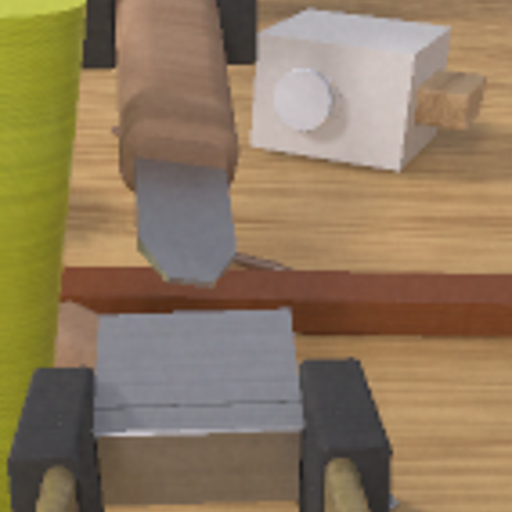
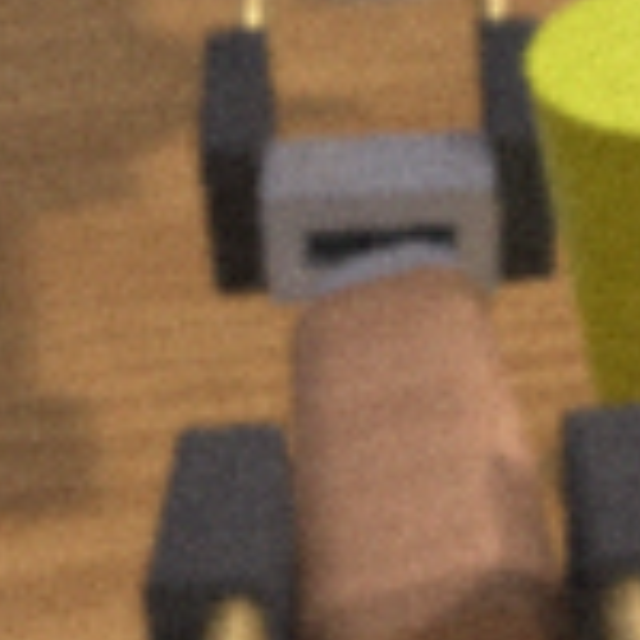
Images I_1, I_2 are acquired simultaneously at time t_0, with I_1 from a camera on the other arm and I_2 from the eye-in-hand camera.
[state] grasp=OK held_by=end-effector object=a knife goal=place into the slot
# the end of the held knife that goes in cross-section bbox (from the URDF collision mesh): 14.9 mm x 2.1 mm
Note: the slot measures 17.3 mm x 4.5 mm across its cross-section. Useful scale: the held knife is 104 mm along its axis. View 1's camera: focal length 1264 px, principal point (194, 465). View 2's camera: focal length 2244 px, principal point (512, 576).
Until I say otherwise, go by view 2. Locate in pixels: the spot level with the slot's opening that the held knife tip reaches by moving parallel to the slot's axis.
(383, 223)
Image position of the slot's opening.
(380, 246)
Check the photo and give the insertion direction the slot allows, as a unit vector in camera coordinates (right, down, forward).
[-0.05, -0.43, 0.90]
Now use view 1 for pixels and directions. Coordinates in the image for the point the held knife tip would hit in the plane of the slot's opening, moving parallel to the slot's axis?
(191, 333)
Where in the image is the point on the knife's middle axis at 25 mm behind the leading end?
(181, 186)
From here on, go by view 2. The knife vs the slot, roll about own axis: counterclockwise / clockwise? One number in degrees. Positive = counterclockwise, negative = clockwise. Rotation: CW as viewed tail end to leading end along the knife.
13
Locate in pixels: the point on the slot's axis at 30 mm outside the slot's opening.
(381, 333)
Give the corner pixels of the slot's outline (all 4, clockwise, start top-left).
(302, 230), (456, 223), (457, 261), (305, 268)
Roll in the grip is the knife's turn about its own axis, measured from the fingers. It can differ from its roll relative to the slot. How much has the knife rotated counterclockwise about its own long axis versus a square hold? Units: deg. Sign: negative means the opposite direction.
13
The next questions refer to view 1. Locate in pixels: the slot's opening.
(195, 348)
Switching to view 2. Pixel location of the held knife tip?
(384, 255)
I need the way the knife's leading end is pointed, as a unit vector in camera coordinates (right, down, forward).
[-0.09, -0.41, 0.91]
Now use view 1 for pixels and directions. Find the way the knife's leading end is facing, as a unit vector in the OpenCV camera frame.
[0.06, 0.71, -0.70]
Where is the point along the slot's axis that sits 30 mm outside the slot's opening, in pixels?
(191, 226)
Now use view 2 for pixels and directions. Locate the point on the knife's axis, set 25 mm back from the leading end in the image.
(393, 327)
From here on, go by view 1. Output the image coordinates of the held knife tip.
(190, 282)
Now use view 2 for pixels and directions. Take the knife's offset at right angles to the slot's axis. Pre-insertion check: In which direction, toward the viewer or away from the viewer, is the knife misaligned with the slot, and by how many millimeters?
Toward the viewer, 3 mm
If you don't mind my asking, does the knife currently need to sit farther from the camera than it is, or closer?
farther
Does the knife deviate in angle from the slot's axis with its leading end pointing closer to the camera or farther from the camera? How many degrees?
1 deg farther
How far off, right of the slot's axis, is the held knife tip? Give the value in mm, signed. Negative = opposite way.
0
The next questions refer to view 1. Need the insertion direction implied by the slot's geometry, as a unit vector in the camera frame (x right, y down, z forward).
[0.02, 0.70, -0.71]
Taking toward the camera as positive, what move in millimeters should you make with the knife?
-3 mm
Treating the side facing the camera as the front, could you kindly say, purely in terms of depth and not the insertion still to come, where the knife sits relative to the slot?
In front of it
